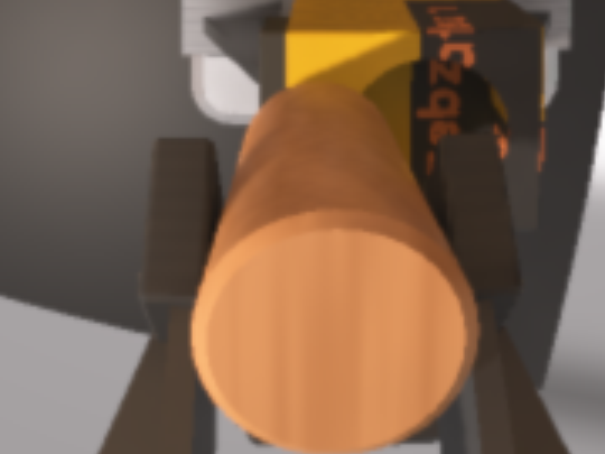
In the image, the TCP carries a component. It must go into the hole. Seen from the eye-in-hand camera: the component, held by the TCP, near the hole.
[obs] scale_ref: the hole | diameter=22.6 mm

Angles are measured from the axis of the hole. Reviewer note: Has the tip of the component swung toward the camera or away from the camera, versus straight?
The tip has swung 5° away from the camera.
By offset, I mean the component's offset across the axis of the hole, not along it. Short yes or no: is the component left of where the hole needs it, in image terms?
Yes
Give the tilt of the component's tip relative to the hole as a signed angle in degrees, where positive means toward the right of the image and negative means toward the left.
-2°
